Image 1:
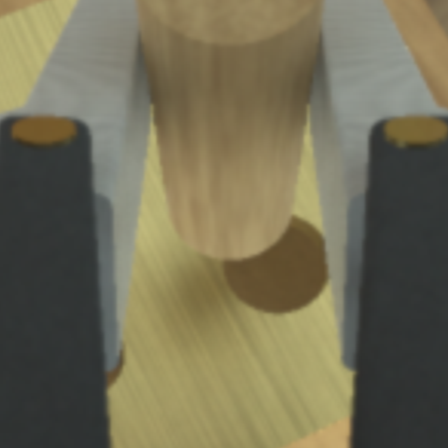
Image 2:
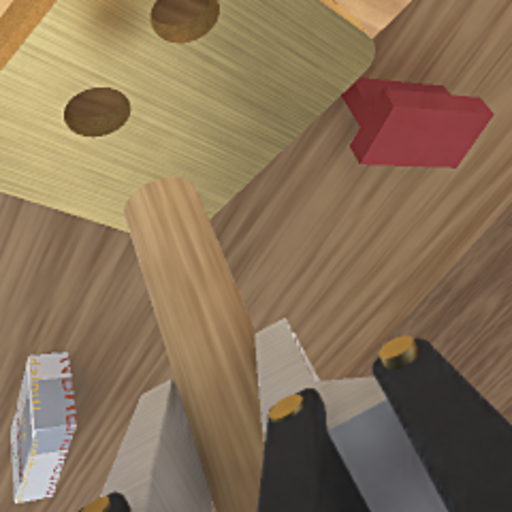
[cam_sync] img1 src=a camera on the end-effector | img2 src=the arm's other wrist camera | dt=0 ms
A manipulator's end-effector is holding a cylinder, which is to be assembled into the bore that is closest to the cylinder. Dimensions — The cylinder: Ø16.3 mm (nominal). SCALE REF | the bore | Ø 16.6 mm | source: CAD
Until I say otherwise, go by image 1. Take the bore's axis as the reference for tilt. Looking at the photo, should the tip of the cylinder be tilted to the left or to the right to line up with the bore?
To the left.

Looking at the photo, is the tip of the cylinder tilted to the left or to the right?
To the right.

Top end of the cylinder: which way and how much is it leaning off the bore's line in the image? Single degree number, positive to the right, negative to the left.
-3.0°

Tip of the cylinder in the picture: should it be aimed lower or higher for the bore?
higher

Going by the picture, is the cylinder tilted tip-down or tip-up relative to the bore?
tip-down

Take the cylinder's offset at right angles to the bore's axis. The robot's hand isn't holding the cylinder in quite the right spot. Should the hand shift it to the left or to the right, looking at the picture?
It should shift it to the right.

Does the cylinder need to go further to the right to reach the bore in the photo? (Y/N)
Y

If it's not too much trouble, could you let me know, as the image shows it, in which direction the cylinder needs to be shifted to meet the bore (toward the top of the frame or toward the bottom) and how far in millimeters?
Toward the bottom of the frame, 1.7 mm

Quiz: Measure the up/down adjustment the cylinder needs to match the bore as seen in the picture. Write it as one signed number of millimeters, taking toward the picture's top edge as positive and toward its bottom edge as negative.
-1.7 mm

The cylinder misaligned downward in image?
No
